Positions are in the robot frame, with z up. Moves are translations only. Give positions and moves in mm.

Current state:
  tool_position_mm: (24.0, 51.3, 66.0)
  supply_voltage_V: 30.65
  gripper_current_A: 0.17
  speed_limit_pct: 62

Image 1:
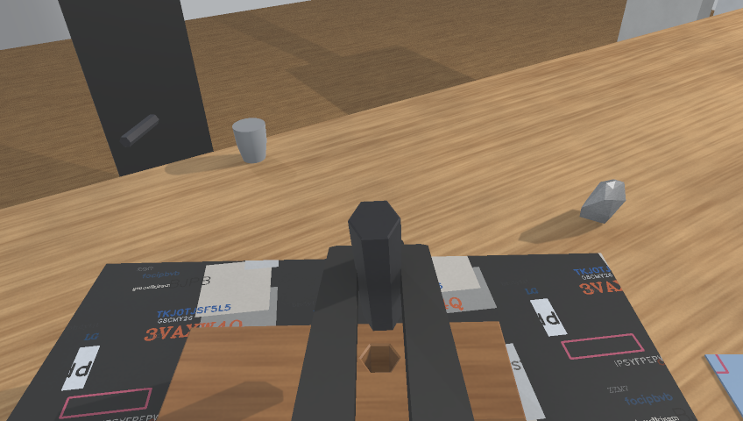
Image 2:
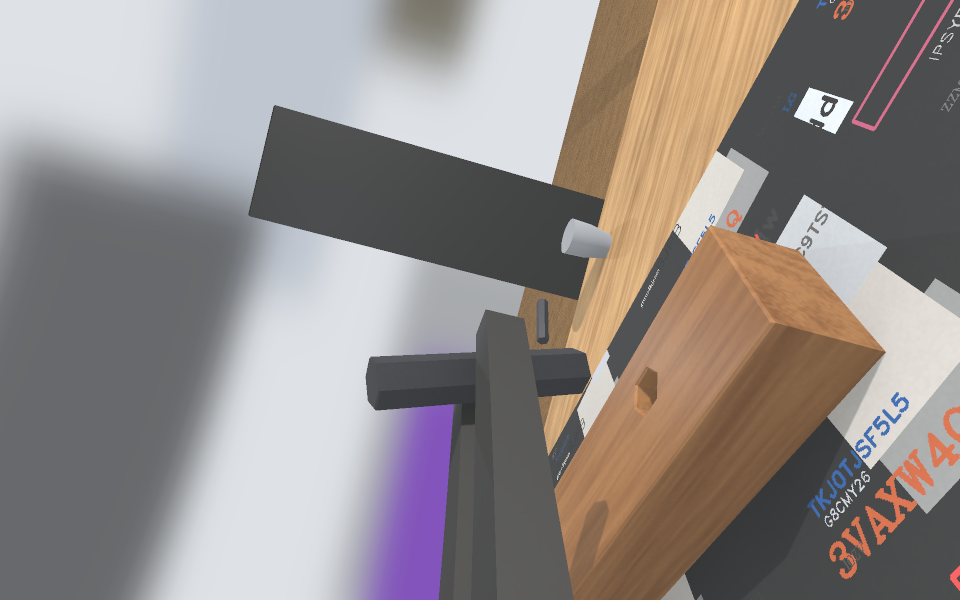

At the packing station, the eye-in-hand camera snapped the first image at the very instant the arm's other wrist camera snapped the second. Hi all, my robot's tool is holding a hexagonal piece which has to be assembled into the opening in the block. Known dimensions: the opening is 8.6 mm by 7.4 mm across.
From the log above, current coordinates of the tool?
(24.0, 51.3, 66.0)
